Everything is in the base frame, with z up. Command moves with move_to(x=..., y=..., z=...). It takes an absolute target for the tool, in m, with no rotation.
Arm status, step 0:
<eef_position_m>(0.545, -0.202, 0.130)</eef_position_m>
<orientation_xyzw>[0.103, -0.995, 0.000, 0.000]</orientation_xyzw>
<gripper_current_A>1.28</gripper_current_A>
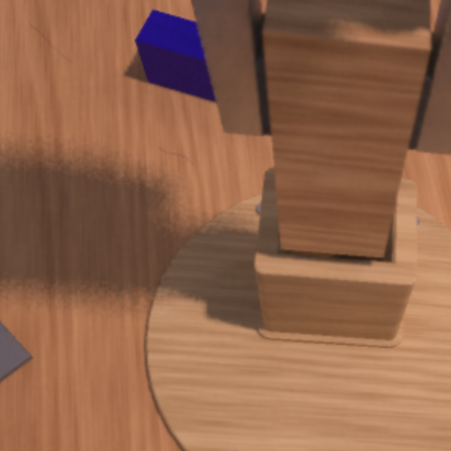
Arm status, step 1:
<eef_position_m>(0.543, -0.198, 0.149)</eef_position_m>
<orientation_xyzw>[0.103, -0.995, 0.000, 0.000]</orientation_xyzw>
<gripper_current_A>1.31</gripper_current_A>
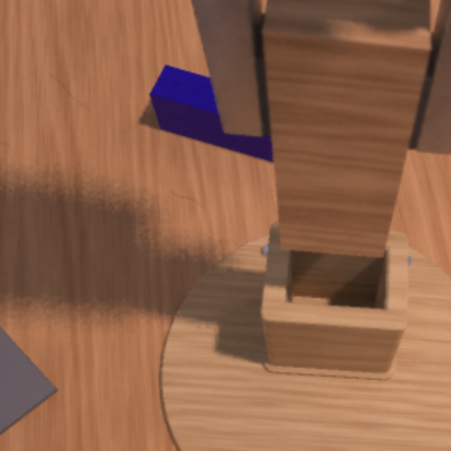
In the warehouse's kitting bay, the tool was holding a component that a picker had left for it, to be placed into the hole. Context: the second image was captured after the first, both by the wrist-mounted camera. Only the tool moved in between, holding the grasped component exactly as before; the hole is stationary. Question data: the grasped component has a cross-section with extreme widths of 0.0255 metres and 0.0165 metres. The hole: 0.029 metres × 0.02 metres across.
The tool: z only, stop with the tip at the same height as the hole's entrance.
move_to(x=0.543, y=-0.198, z=0.125)
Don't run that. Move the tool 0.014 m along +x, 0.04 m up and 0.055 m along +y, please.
move_to(x=0.557, y=-0.143, z=0.189)
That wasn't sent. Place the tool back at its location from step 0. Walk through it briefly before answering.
Now at (0.543, -0.198, 0.149)
Move by (0.002, -0.004, -0.019)
x: 0.543 + 0.002 = 0.545
y: -0.198 - 0.004 = -0.202
z: 0.149 - 0.019 = 0.130
Answer: move_to(x=0.545, y=-0.202, z=0.130)
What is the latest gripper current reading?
1.31 A
